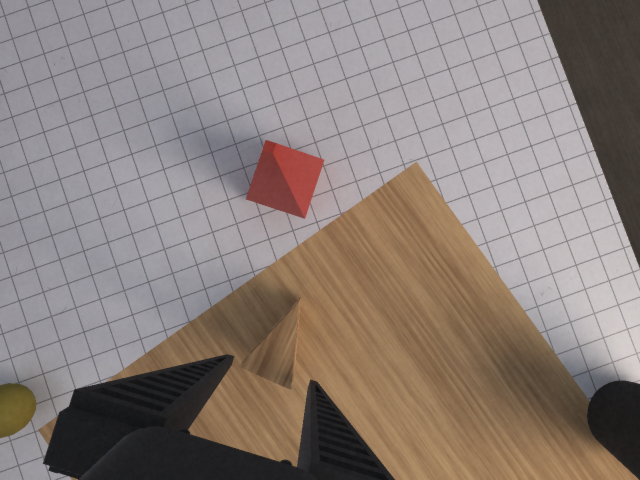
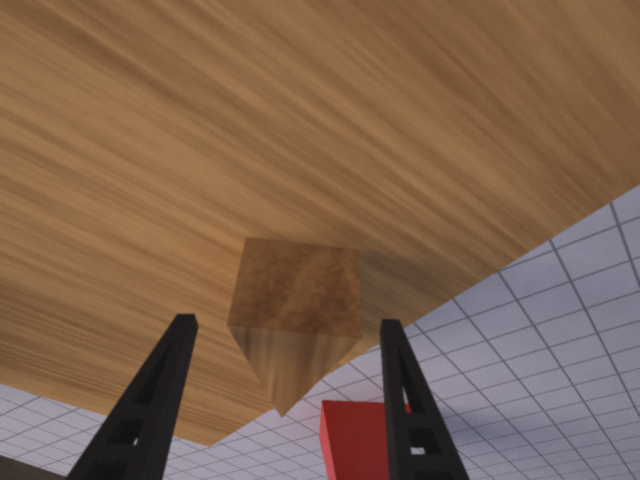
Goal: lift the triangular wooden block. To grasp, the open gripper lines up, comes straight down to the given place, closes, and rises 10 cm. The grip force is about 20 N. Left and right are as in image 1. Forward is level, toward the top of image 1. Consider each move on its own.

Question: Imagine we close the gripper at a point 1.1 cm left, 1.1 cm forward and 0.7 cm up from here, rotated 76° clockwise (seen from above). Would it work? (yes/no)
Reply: no

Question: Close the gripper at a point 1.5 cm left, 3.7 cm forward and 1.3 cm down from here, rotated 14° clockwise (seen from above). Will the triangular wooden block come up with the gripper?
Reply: No

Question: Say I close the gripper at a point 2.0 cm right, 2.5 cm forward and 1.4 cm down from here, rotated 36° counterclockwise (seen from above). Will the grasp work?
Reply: No.

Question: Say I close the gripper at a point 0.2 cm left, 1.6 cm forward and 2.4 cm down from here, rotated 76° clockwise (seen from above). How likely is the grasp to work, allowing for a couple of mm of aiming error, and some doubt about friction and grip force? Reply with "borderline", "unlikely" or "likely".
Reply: borderline

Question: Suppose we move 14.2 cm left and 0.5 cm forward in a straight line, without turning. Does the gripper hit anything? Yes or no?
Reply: Yes

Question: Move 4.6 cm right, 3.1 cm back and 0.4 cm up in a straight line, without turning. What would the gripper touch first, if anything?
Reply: The triangular wooden block
